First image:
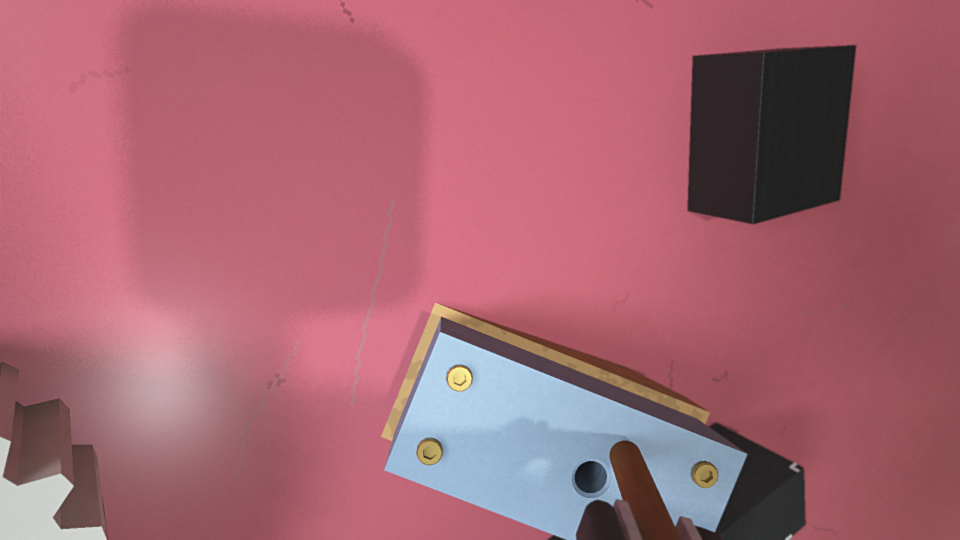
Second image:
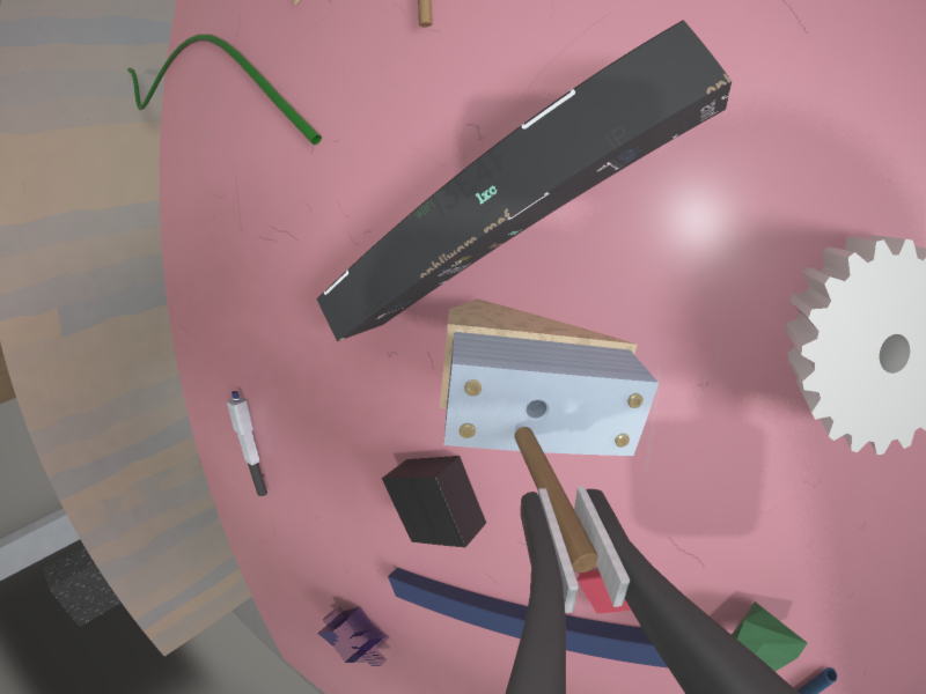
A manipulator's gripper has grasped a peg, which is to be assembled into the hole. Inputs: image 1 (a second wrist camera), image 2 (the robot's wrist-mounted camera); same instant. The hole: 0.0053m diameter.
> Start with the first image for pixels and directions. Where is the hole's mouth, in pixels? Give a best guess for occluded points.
(591, 478)
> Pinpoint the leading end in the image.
(624, 455)
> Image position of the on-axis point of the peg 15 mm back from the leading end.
(639, 492)
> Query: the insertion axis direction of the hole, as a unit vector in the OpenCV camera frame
[-0.05, -0.04, 1.00]
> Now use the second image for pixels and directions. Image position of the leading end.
(523, 434)
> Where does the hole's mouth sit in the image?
(536, 410)
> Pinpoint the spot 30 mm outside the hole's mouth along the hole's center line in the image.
(559, 490)
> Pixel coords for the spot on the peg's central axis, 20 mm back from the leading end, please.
(546, 482)
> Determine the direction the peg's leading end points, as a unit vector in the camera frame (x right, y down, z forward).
[-0.13, -0.33, 0.94]
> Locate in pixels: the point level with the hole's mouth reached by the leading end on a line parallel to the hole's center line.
(522, 429)
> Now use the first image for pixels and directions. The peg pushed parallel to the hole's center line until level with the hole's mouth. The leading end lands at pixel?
(620, 450)
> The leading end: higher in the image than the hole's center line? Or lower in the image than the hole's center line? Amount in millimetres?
4.4 mm higher
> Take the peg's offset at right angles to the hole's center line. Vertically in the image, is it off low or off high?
High
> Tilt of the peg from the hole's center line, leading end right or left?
Right
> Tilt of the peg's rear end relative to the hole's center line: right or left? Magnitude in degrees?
7.8° left
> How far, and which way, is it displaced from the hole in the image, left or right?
4.7 mm right
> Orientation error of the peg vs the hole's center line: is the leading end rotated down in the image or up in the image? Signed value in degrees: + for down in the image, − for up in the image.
-1.0
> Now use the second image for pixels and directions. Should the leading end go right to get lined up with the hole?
Yes
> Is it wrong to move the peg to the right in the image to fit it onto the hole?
No
